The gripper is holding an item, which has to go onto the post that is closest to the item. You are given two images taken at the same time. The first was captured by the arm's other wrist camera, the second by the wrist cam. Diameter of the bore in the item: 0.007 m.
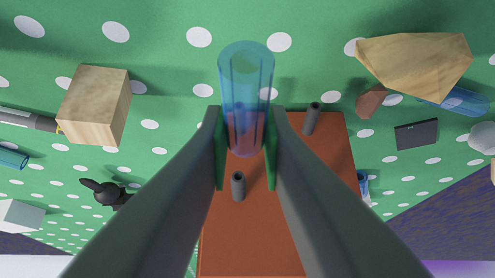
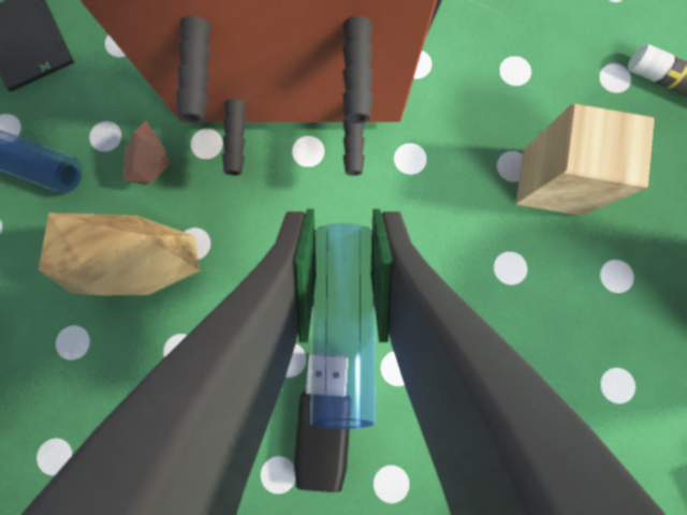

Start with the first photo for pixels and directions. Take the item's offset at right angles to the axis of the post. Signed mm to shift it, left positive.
3.1 mm

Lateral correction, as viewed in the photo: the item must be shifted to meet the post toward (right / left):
Left

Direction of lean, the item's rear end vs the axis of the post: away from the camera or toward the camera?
toward

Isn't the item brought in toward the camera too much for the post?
No

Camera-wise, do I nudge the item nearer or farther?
nearer
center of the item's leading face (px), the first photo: (245, 140)
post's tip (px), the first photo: (238, 176)
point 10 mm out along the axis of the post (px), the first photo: (237, 165)
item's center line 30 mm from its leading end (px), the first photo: (246, 85)
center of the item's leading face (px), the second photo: (343, 231)
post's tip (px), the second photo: (357, 118)
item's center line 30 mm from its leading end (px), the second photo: (343, 378)
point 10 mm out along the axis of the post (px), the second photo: (357, 163)
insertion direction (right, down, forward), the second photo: [0.00, -0.99, 0.14]
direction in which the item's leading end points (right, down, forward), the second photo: [0.00, -0.98, 0.21]
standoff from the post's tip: 24.2 mm
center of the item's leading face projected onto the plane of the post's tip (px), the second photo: (343, 123)
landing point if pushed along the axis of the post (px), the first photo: (245, 171)

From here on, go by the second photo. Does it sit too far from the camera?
Yes.
